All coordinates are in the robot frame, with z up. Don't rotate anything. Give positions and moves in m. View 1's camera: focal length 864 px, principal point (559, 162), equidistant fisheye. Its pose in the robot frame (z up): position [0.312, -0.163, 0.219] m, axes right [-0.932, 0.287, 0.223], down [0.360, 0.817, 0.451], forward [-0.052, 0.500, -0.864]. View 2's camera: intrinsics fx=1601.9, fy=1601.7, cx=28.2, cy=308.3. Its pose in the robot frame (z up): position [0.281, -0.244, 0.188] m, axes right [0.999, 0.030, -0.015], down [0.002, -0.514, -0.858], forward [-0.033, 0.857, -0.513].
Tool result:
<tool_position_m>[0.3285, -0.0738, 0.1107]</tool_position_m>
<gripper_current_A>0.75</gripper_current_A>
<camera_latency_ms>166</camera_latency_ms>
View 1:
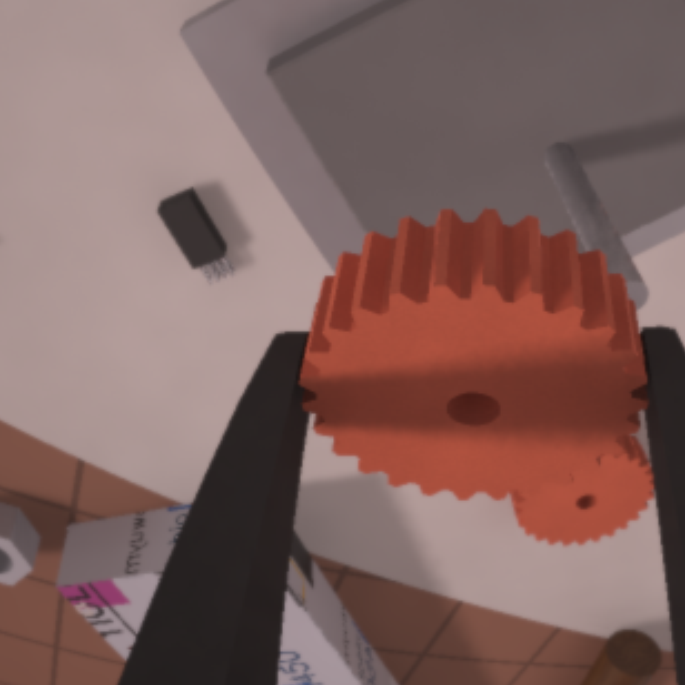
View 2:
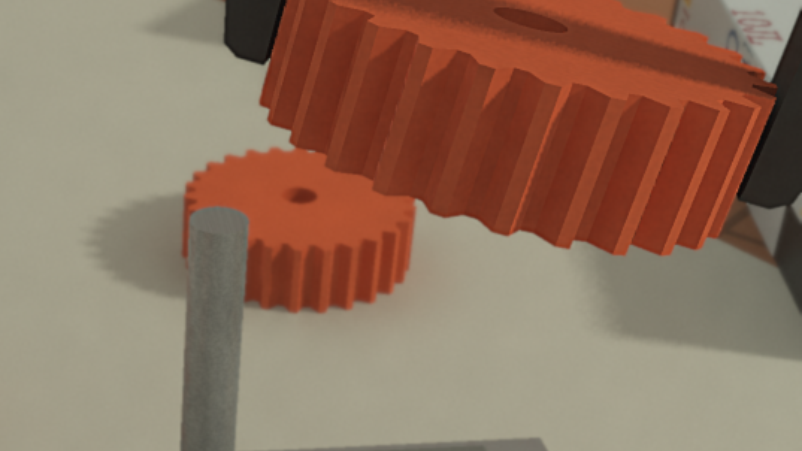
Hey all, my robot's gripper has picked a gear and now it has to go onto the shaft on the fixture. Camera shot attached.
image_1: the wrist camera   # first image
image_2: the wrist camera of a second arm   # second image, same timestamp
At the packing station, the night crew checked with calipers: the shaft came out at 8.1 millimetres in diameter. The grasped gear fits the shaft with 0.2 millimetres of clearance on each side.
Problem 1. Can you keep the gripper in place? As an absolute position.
[0.3285, -0.0738, 0.1107]
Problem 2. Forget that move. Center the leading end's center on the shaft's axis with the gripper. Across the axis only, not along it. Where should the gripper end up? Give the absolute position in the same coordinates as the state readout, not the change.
[0.3002, -0.0516, 0.1107]
